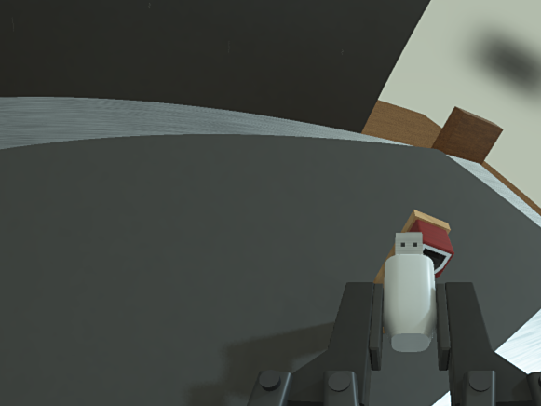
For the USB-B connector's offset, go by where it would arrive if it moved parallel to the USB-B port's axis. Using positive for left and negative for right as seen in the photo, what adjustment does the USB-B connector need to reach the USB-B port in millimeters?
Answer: -5.2 mm

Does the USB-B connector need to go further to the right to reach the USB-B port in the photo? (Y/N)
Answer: Y

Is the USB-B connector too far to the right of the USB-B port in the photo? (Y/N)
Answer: N

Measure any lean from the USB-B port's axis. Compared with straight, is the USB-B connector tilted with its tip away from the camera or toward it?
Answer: It's tilted with its tip toward the camera.

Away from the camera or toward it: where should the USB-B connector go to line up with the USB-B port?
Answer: Away from it

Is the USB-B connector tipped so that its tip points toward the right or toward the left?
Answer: Its tip points toward the right.

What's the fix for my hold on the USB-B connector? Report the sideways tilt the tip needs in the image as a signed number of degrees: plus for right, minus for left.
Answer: -8°

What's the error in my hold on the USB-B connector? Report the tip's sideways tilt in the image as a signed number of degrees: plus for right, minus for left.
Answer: 8°

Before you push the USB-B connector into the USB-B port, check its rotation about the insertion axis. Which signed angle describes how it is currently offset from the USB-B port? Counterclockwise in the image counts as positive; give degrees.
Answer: +28°
